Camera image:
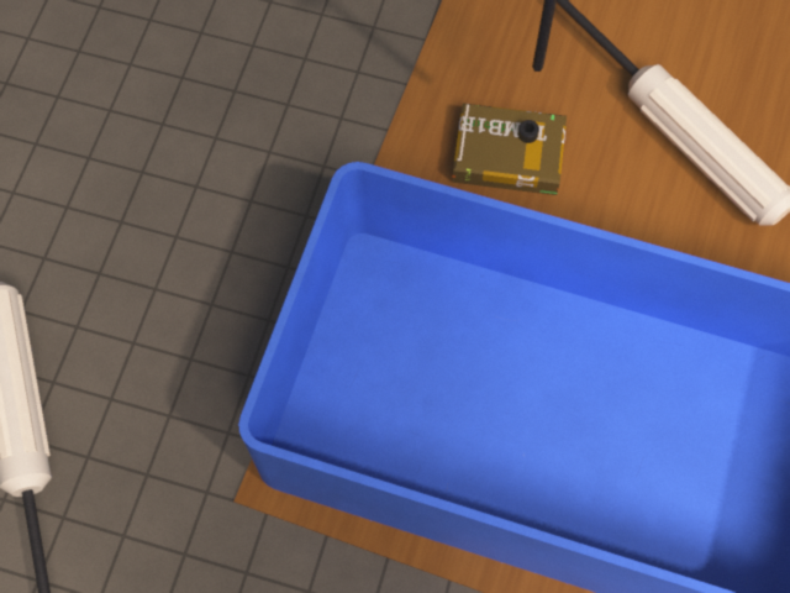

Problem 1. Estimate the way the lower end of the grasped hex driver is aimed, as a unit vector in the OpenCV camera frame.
[0.00, 0.37, 0.93]
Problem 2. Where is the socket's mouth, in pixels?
(529, 127)
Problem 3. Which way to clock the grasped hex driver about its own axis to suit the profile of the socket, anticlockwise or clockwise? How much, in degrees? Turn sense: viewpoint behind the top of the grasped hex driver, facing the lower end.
Can't tell exactly from this view: probably between 29° clockwise and 3° anticlockwise. A closer look or another angle would help.
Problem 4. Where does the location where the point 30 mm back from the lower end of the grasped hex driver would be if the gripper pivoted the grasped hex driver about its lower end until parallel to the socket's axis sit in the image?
(548, 8)
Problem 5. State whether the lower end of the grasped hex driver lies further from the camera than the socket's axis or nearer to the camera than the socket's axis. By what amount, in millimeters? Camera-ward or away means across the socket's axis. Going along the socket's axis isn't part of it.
Nearer, 3 mm
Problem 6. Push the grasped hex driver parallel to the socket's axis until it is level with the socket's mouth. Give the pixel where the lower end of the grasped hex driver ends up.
(524, 133)
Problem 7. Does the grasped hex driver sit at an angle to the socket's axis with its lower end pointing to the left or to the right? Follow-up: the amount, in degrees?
0°
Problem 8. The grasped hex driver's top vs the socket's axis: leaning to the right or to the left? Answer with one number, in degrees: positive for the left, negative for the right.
0
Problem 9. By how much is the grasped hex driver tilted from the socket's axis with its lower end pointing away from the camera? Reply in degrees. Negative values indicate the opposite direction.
0
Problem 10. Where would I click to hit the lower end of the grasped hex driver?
(537, 67)
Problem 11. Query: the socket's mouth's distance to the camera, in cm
40.4 cm
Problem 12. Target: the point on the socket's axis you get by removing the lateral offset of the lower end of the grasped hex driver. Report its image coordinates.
(542, 61)
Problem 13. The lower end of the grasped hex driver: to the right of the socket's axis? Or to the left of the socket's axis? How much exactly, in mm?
Left, 1 mm
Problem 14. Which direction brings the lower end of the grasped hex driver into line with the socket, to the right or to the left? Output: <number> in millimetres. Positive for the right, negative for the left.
1
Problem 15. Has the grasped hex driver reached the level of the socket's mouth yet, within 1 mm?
No
